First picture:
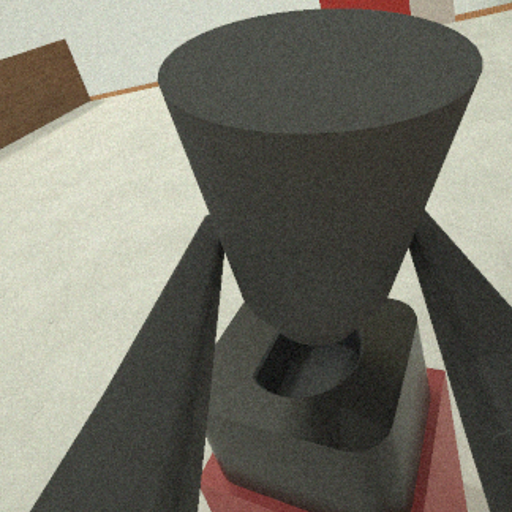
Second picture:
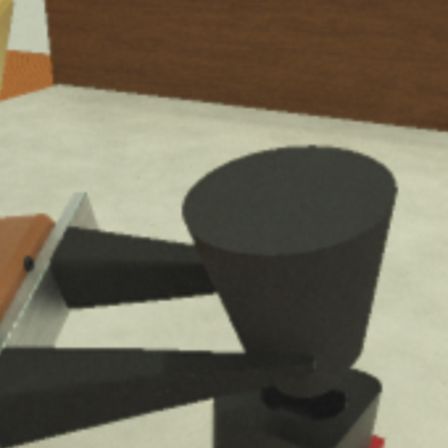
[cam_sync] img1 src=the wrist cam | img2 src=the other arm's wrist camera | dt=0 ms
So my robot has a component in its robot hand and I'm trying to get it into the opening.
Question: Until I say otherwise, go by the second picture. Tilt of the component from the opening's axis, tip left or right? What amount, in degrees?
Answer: Right, 10°
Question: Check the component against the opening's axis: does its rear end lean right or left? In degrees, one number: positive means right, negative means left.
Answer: -10
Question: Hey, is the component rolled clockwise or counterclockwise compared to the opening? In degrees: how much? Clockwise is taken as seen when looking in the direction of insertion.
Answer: Clockwise, 1°
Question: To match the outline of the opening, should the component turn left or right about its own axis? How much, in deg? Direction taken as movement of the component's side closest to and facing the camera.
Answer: Right, 1°
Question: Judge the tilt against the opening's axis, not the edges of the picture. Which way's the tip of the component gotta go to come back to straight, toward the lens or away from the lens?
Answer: Toward
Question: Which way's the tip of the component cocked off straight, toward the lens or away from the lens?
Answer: Away
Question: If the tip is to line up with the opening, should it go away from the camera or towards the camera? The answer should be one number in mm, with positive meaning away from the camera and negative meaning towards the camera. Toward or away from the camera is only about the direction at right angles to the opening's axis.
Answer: +5.4
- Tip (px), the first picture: [314, 305]
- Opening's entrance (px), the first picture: [303, 346]
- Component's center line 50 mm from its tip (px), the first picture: [314, 121]
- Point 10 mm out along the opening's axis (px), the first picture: [294, 316]
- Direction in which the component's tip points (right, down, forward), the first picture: [0.07, 0.83, 0.55]
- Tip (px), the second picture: [306, 372]
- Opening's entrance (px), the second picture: [303, 394]
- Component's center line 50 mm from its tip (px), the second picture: [290, 238]
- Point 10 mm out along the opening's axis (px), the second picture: [306, 368]
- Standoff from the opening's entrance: 12.1 mm
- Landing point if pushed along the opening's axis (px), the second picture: [302, 403]
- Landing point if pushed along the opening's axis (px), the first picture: [324, 343]
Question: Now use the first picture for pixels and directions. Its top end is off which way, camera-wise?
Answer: Toward the camera.
